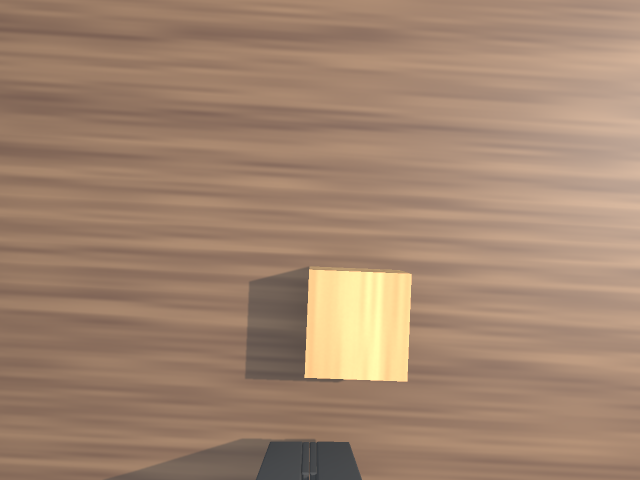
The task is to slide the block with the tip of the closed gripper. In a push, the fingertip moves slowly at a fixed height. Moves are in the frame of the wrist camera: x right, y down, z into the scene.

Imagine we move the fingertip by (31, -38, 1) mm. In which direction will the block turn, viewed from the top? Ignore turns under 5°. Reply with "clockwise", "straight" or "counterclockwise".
counterclockwise
